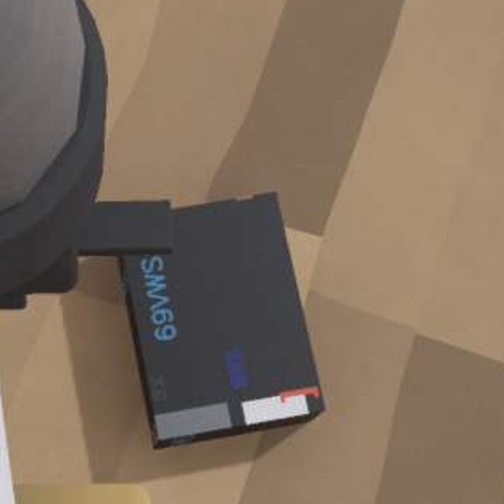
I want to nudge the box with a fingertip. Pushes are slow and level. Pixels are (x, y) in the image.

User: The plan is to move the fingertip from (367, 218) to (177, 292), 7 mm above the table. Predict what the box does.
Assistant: It slides, and turns counterclockwise by about 40° (seen from above).
